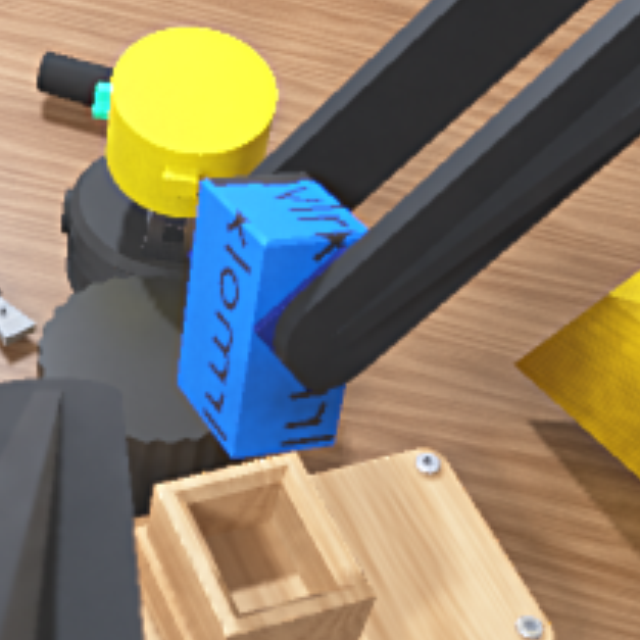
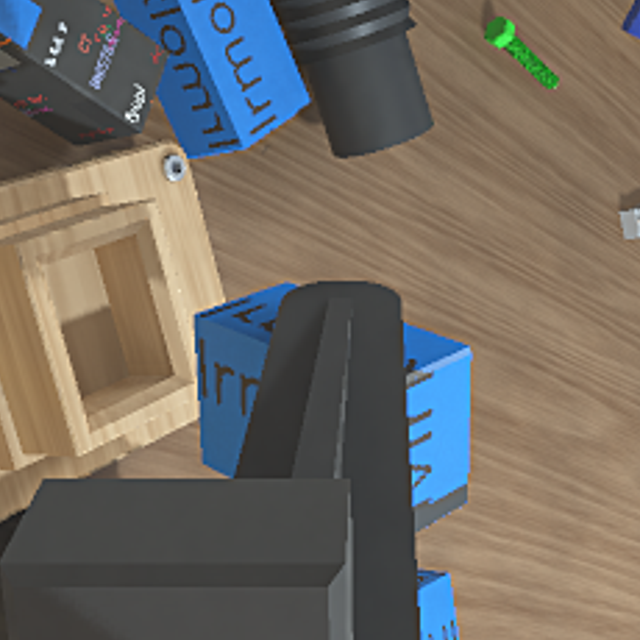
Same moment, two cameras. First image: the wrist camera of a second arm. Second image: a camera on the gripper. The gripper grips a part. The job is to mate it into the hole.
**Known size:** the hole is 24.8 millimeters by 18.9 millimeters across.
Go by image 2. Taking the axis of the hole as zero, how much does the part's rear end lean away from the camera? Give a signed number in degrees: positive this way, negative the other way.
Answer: -1
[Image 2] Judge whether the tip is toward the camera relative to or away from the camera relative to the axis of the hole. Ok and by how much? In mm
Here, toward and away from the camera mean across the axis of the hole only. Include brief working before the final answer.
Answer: Image 2: tip at (241, 370), hole at (119, 323)
Image 1: tip at (253, 417), hole at (263, 538)
Let g be the gap along the axis, d the offset away from image 2's camera, and s the offset downward in image 2
s ≈ 7.9 mm
In image 2 it looks 17.6 mm out along the axis: 0.61 g + 0.79 d - 0.03 s = 17.6
In image 1 it looks 19.0 mm out along the axis: 0.62 g - 0.24 d + 0.75 s = 19.0
Solving: g = 23.0 mm, d = 4.8 mm
Answer: away, 4.8 mm
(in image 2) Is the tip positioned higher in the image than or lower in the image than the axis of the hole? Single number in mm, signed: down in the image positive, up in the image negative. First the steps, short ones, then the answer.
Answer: Tip at (241, 370), hole at (119, 323)
Gap along the axis ≈ 23.0 mm
Pushed straight in, it lands at (144, 371)
Its miss has a component of 49.3 px down in the image
Scale that way ≈ 6.23 px/mm
Offset = 49.3 / 6.23 = 7.9 mm
Answer: 7.9
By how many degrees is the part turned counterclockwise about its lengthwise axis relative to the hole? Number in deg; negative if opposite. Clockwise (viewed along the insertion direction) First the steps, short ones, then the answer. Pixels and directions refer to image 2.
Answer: Across its tip, its midline runs from (238, 300) to (244, 437)
Matched to the hole, that would run from (236, 301) to (246, 436)
So it's rolled about 2° clockwise
Answer: -2
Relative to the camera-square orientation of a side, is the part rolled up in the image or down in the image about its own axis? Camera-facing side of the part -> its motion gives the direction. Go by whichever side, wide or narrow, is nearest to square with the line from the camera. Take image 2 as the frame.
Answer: down
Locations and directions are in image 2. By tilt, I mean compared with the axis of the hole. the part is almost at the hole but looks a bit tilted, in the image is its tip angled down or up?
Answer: its tip is angled up.
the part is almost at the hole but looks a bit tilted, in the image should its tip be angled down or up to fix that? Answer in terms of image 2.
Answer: its tip should be angled down.
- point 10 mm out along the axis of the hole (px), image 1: (272, 503)
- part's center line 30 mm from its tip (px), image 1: (279, 249)
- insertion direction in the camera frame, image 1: [-0.07, 0.58, 0.81]
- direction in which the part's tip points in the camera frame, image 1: [-0.07, 0.79, 0.61]
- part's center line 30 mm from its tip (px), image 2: (387, 433)
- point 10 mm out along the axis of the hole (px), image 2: (159, 320)
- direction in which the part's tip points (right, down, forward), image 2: [-0.73, -0.24, 0.64]
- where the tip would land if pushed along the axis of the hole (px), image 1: (232, 502)
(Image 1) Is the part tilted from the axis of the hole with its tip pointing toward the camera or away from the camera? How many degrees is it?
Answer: toward, 16 deg
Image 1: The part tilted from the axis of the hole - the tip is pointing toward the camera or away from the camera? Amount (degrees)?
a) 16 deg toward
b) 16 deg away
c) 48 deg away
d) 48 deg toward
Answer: a
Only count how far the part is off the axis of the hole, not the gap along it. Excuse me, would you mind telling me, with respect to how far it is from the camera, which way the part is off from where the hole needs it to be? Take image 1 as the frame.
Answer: Too far from the camera
